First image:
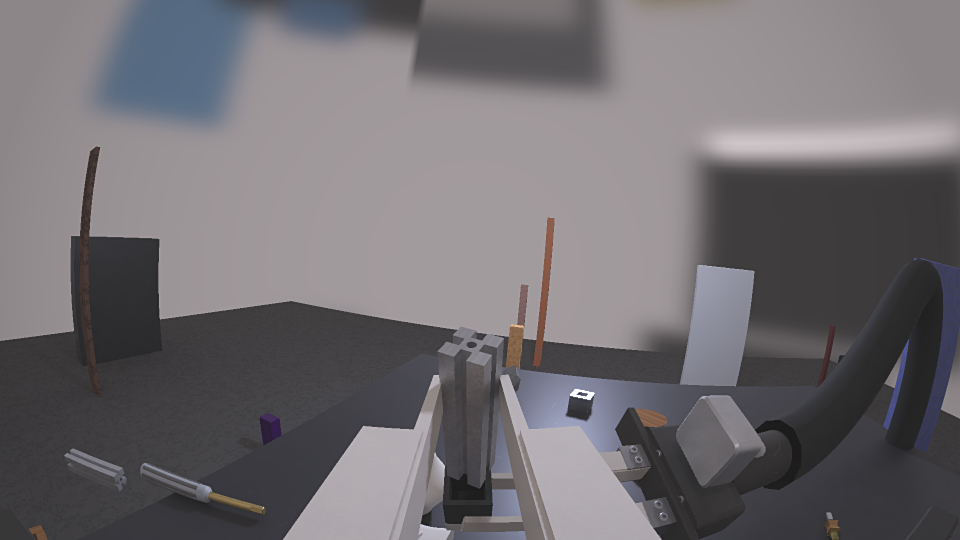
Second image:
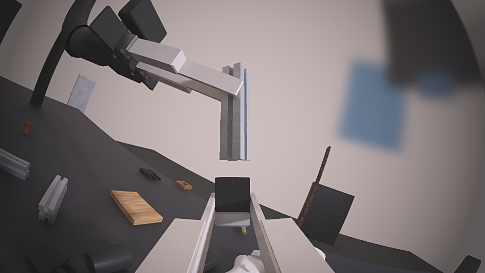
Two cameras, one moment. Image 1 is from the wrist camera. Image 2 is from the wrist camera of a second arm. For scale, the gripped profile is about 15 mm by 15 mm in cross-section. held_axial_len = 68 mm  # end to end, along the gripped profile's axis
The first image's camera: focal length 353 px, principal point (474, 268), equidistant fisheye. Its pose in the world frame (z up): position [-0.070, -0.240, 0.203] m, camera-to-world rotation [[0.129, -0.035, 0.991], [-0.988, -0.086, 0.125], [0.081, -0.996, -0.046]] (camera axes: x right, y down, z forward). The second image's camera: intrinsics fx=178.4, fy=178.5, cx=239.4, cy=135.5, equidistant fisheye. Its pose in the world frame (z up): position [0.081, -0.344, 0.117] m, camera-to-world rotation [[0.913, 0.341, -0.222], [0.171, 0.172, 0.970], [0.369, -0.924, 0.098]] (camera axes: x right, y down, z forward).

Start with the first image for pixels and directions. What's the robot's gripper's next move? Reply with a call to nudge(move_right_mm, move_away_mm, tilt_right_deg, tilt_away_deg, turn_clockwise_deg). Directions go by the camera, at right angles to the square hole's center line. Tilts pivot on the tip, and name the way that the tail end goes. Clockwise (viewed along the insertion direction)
nudge(-1.6, -1.4, 0, 0, -26)
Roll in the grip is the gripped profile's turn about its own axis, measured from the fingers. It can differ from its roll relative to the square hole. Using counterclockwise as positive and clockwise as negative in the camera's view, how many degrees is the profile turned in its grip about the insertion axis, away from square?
-26.1°
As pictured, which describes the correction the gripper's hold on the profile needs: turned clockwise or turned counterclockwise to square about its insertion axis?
It needs to be turned counterclockwise.
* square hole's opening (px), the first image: (467, 485)
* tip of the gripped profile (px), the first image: (471, 469)
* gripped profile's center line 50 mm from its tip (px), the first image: (471, 387)
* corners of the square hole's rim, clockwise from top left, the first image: (450, 470), (485, 470), (486, 500), (448, 499)
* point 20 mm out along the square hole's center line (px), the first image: (467, 460)
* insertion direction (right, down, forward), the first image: [0.00, 0.91, 0.41]
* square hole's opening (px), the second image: (233, 177)
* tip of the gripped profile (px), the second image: (235, 160)
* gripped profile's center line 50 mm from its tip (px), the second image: (235, 89)
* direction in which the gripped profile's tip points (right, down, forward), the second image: [0.00, 0.98, -0.19]
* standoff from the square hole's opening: 11.5 mm
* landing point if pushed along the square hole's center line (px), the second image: (235, 177)
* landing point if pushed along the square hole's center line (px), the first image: (471, 482)
